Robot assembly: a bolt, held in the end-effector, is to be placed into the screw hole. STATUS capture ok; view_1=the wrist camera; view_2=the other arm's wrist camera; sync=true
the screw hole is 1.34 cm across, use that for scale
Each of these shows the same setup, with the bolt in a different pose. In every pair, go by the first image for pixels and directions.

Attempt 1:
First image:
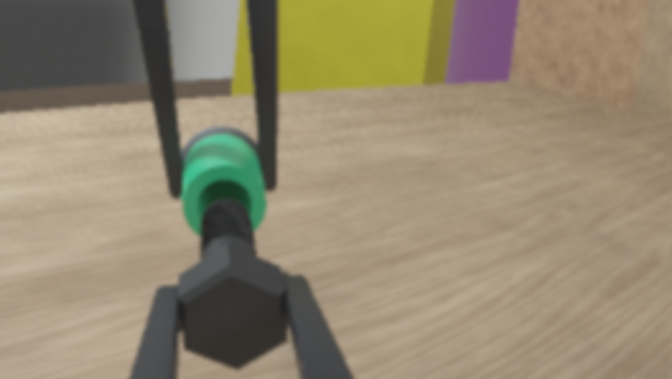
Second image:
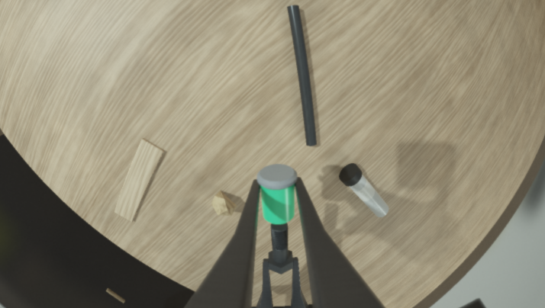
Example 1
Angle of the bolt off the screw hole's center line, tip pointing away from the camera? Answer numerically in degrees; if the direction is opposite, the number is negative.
0
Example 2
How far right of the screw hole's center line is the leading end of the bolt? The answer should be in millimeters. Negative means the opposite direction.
0.0
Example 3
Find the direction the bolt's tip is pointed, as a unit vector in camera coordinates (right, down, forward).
[0.04, -0.34, 0.94]

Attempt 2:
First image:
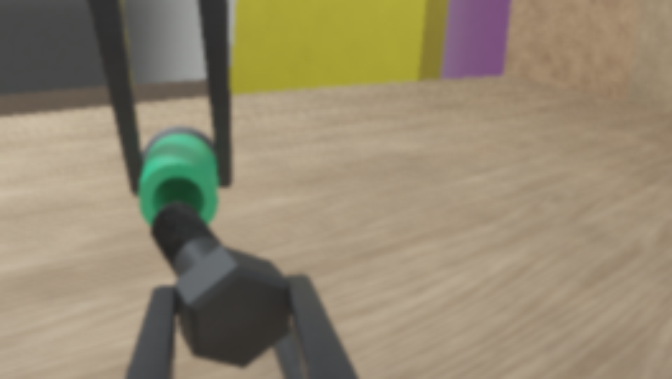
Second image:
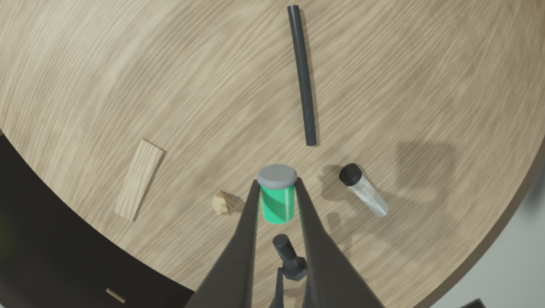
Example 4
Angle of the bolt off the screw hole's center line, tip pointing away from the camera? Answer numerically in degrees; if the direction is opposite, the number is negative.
1
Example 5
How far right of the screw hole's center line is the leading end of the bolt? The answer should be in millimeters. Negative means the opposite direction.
-0.4
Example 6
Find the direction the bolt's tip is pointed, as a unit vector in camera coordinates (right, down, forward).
[-0.26, -0.33, 0.91]

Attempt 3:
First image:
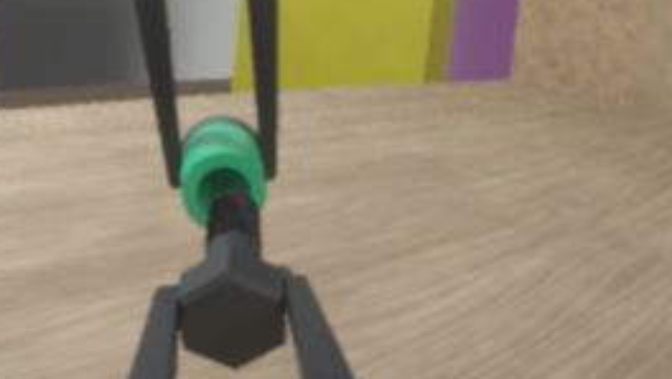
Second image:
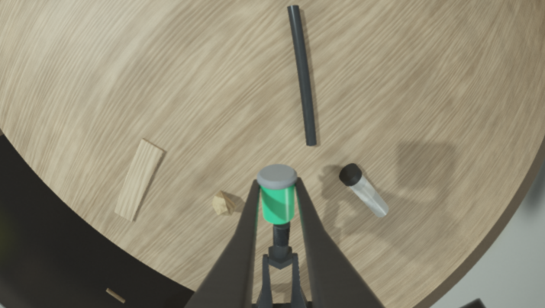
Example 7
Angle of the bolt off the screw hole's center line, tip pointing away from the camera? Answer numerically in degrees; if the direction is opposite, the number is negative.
-4
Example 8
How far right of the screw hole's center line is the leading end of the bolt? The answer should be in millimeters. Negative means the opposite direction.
1.8
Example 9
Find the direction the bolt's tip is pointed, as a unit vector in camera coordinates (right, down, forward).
[0.08, -0.41, 0.91]

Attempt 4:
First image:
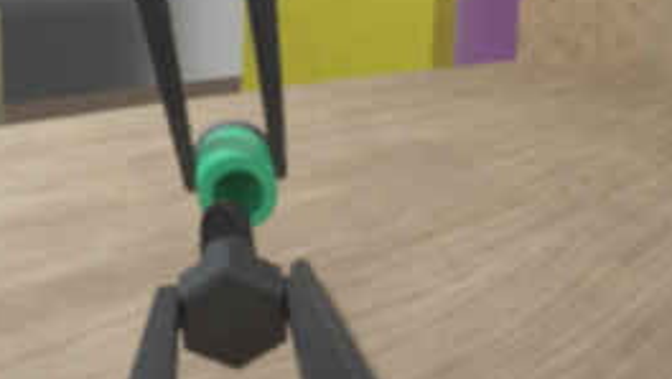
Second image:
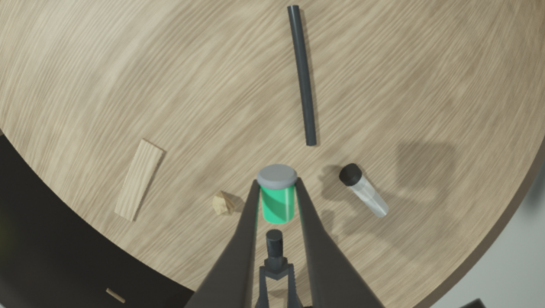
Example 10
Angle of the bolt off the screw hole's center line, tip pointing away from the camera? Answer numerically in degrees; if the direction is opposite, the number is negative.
0
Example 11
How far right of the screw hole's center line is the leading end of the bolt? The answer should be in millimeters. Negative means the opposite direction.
-3.7
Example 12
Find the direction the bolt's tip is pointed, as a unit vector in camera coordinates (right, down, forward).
[0.03, -0.34, 0.94]

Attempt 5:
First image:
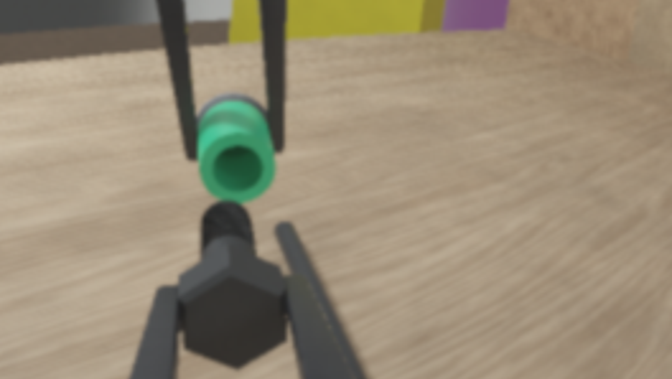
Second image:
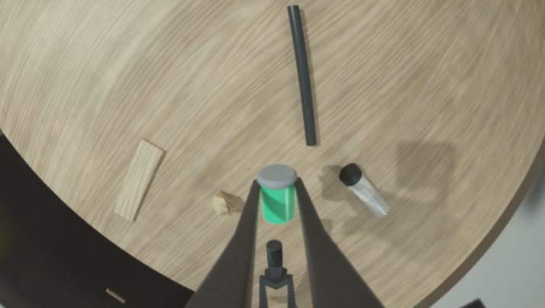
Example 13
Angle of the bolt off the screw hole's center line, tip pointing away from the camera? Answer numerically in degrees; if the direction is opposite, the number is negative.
4
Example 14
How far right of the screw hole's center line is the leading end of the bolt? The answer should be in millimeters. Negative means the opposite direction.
-4.2
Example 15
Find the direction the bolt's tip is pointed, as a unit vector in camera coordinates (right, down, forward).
[0.04, -0.34, 0.94]
